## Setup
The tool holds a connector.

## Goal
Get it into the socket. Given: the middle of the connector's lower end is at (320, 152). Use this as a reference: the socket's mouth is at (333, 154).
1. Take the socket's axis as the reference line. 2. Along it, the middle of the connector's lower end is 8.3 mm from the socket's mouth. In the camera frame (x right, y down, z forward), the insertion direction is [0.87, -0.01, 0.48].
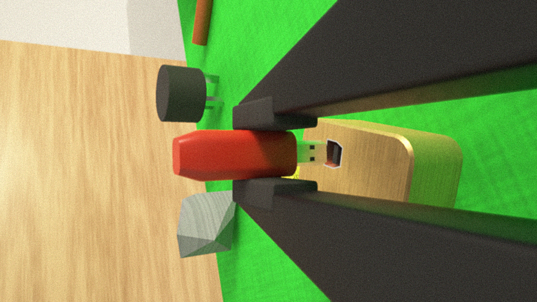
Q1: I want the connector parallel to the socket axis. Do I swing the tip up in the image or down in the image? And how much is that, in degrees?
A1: Down, 1°
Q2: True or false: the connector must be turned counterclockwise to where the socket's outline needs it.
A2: False
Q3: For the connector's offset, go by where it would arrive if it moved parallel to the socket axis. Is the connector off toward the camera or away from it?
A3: toward
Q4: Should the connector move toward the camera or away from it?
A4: away
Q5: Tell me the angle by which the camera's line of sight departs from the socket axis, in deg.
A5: 51°
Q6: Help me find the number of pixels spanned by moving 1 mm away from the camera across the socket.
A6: 1.9
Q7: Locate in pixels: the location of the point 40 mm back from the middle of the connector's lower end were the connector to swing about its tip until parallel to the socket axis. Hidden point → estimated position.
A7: (199, 154)
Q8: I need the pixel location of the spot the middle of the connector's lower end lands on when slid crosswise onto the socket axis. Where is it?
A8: (313, 154)
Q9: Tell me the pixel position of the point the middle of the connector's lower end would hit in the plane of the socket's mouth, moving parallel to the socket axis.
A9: (340, 152)
